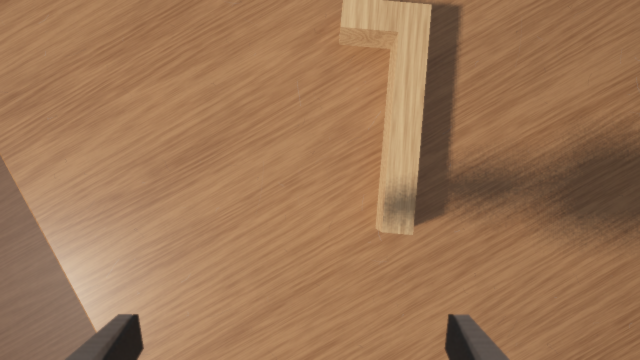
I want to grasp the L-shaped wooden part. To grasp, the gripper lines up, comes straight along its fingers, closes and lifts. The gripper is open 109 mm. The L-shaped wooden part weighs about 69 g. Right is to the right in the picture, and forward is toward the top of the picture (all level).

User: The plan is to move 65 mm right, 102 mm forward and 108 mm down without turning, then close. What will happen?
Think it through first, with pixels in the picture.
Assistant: Open fingertips: [322, 109] and [497, 109]
Their height above the table: 37 mm
Way in: clear.
Between the pads: nothing. They close 3 mm short of it.
Answer: The fingers miss it, and close on air.

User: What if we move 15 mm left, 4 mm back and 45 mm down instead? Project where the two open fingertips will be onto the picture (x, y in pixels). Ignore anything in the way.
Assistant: [149, 309] and [384, 309]
